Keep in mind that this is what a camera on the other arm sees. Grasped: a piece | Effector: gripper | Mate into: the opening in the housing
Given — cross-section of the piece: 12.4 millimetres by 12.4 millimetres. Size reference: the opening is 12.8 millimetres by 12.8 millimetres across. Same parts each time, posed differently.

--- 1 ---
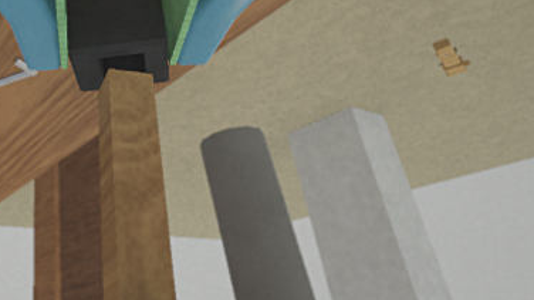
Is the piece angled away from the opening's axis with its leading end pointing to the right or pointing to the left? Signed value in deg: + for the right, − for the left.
+1.0
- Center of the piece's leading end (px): (124, 82)

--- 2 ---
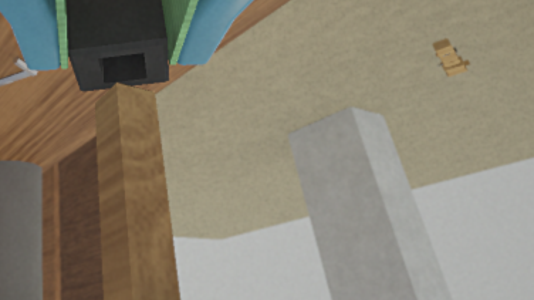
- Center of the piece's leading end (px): (124, 96)

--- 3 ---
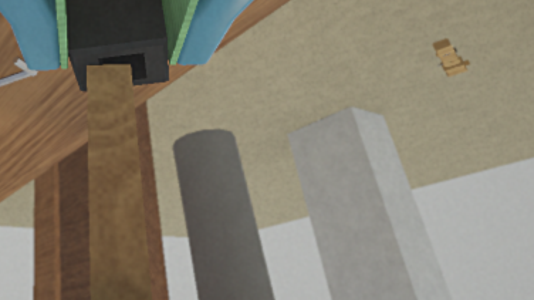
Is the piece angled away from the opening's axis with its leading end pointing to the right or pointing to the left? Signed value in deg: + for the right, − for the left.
+0.5
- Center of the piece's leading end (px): (108, 76)

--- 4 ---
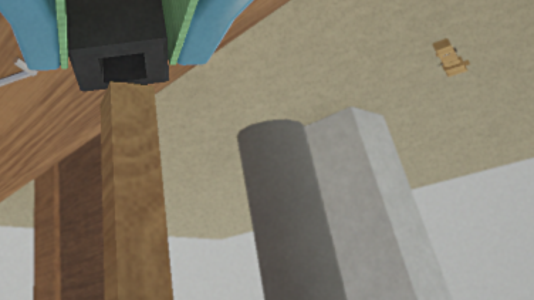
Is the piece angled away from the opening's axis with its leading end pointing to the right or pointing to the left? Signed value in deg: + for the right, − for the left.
+1.6
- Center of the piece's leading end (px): (126, 93)

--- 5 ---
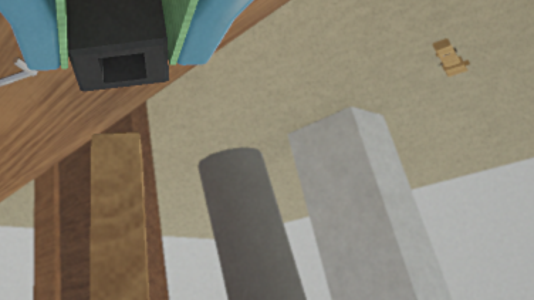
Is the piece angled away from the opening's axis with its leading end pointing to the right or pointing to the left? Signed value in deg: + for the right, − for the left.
+2.6
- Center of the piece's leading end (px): (117, 141)

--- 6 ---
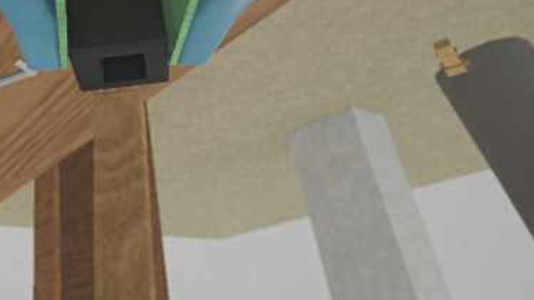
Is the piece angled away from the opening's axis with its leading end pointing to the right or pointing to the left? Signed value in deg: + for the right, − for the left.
+2.4
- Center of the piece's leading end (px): (119, 99)

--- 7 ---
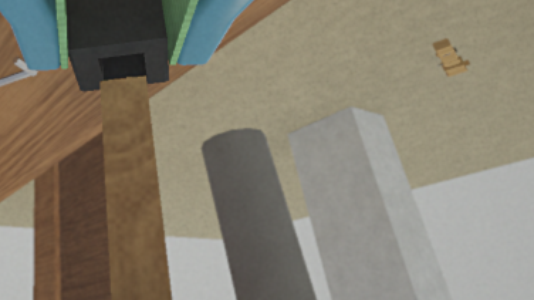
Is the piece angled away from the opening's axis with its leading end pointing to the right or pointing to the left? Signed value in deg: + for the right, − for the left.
0.0
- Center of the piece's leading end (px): (125, 89)

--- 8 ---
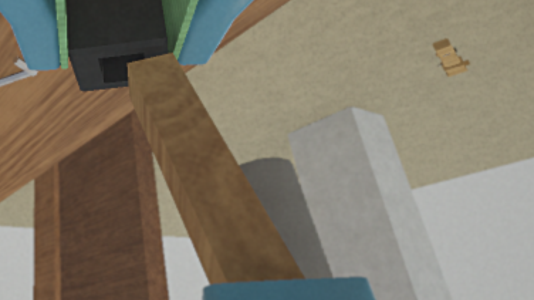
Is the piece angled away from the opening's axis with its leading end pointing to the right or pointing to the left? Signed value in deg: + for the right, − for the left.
-13.1
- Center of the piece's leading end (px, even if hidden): (149, 74)
